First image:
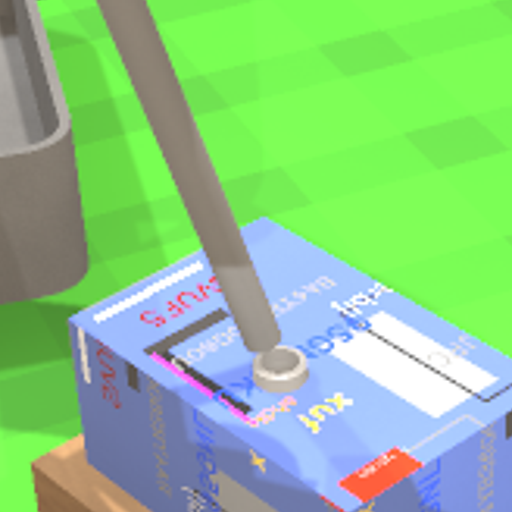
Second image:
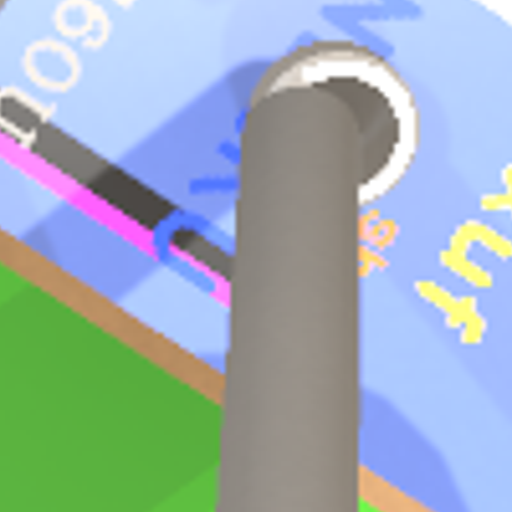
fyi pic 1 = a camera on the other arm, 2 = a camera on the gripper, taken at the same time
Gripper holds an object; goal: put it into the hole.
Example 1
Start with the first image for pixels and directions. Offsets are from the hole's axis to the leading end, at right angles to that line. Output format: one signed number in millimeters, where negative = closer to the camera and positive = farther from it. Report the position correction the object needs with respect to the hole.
-1
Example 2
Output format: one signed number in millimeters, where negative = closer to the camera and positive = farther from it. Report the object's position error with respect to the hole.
1
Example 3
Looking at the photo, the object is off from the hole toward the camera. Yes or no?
No
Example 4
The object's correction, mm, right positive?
2 mm
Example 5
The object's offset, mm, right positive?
-2 mm
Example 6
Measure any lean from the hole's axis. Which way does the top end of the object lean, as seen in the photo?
Left
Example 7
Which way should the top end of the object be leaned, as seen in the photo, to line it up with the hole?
Right
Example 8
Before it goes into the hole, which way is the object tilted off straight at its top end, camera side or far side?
Camera side
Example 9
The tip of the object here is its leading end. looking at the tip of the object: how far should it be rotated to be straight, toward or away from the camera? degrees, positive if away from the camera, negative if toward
-10°
